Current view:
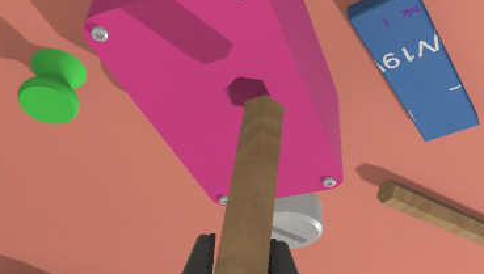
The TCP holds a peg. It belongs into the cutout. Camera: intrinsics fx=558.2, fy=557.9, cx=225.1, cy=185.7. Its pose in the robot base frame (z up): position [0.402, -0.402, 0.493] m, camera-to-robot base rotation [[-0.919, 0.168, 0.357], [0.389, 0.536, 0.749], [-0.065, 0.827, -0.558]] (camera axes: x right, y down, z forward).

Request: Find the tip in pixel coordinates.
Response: (263, 112)
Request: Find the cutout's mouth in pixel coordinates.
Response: (247, 92)
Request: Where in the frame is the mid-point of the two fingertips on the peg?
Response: (241, 245)
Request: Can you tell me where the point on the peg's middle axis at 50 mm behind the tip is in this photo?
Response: (243, 249)
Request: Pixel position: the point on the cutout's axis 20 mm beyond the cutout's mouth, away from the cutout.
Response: (244, 144)
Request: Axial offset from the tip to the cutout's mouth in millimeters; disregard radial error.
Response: 10.5 mm
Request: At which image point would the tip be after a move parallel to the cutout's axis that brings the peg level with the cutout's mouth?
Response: (264, 86)
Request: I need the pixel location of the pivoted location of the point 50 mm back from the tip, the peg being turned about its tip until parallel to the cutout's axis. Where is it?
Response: (257, 268)
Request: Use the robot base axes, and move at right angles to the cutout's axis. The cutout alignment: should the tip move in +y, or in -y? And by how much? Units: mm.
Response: +y, 1.1 mm
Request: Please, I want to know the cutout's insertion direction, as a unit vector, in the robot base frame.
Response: [0.00, 0.00, -1.00]
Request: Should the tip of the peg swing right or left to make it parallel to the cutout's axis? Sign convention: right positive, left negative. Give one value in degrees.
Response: -4.0
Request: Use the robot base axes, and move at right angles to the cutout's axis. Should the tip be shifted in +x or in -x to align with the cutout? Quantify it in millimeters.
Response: +x, 6.0 mm
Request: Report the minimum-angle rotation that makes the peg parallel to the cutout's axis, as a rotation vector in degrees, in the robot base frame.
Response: [-10, 0, 0]
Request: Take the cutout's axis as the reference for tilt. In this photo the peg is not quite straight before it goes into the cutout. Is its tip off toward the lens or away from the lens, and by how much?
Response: Away from the lens, 9.2°
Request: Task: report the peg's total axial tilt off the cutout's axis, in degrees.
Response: 10.1°
